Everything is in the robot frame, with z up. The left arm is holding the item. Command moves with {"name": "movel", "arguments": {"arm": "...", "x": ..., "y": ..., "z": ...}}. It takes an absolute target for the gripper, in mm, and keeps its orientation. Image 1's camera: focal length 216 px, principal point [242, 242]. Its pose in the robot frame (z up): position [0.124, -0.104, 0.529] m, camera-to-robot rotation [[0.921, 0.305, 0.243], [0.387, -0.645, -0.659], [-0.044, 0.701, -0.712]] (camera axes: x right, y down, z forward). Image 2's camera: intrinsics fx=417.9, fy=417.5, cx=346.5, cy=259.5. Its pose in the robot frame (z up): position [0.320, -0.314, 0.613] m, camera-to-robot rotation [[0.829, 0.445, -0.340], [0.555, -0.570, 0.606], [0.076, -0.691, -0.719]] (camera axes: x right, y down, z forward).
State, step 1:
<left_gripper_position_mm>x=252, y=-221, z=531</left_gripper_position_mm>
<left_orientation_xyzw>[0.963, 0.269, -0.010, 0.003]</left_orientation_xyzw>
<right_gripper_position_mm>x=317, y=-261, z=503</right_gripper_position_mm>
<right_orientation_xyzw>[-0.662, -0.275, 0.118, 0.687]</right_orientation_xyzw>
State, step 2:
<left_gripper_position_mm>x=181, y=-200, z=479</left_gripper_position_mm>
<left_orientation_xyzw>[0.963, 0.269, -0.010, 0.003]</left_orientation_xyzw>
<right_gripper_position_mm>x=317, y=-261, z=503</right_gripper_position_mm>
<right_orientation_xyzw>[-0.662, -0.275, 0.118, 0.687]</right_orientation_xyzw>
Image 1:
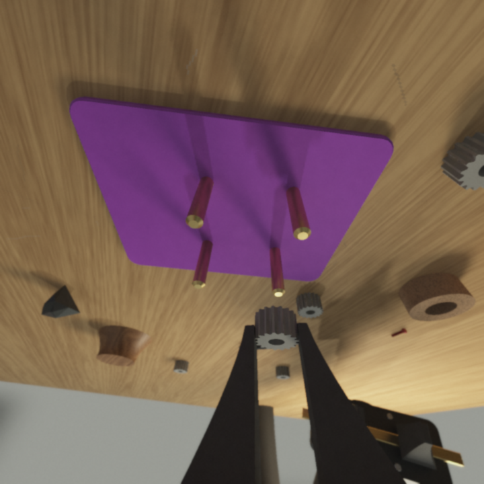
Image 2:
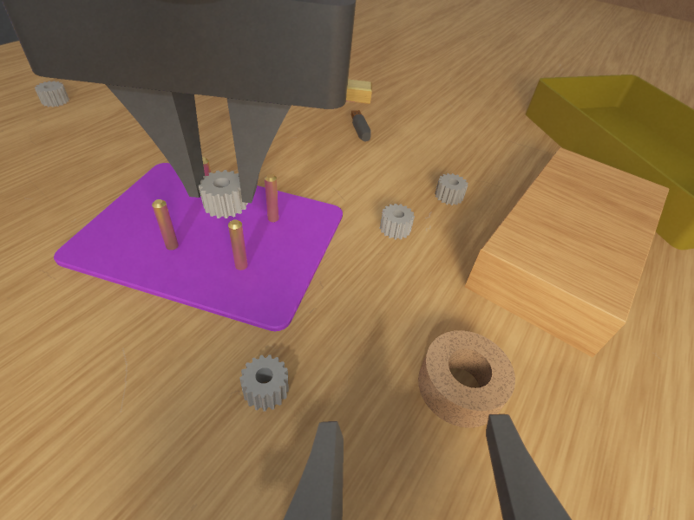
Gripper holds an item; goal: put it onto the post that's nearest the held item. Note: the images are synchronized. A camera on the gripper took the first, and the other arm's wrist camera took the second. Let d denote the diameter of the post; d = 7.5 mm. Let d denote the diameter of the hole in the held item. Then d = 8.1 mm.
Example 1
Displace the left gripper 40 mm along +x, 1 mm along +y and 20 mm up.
{"name": "movel", "arguments": {"arm": "left", "x": 221, "y": -199, "z": 499}}
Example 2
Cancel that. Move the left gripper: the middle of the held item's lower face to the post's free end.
{"name": "movel", "arguments": {"arm": "left", "x": 183, "y": -198, "z": 466}}
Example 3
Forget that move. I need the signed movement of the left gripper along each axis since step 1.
x=-71, y=21, z=-52
